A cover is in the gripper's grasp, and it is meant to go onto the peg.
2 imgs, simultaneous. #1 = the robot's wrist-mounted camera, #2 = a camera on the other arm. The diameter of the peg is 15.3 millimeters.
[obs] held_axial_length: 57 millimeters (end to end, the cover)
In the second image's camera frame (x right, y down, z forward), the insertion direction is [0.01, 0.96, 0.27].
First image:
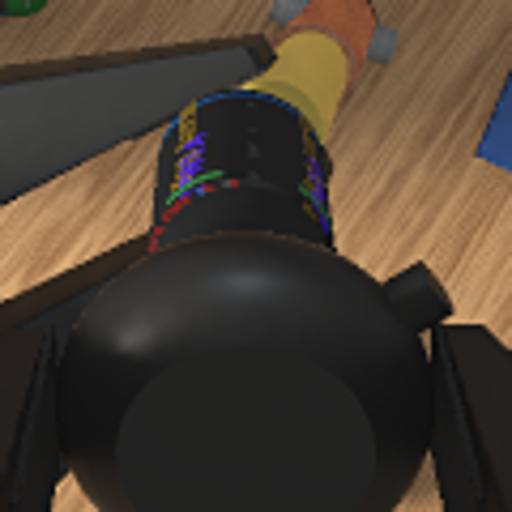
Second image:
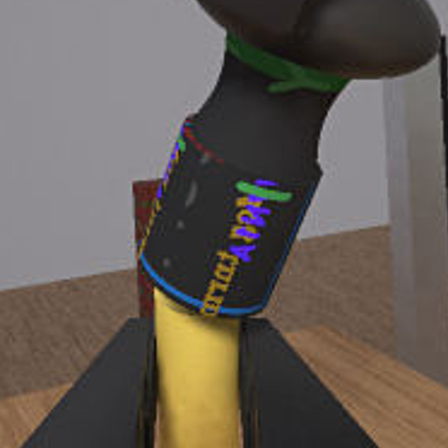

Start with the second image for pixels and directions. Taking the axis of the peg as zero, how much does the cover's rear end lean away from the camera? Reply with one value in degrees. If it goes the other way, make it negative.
-1

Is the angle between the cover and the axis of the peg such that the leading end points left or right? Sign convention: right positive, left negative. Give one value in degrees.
-19

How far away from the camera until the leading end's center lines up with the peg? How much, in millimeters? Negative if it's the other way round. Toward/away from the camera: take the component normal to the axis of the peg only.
4.8
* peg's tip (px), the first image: (271, 132)
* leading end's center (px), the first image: (240, 162)
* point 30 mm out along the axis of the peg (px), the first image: (242, 179)
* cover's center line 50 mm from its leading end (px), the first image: (244, 406)
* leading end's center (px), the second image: (203, 272)
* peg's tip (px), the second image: (197, 289)
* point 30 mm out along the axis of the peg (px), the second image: (195, 132)
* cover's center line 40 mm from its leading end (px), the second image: (286, 58)
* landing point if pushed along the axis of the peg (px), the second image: (203, 305)
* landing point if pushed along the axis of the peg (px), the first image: (246, 153)

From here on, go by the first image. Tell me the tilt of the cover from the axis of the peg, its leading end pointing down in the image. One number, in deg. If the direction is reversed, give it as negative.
-17

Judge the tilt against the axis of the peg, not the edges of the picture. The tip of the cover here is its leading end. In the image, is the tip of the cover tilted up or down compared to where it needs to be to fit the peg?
up
